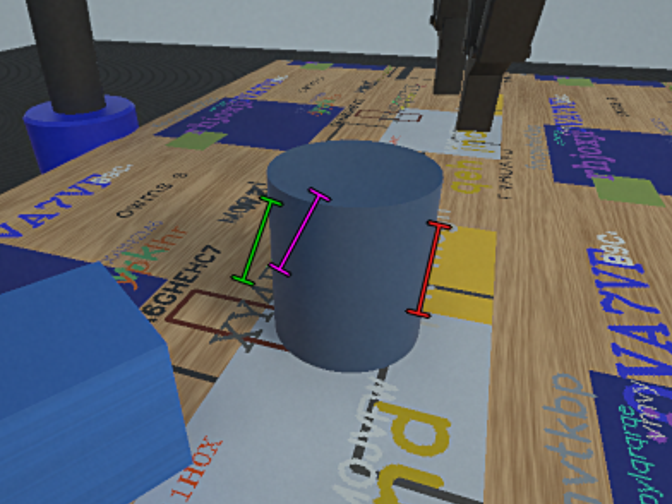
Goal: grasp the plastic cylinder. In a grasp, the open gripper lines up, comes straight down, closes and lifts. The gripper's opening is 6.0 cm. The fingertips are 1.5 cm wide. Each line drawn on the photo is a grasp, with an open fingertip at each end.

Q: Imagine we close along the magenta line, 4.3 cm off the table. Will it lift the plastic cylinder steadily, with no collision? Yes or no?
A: Yes
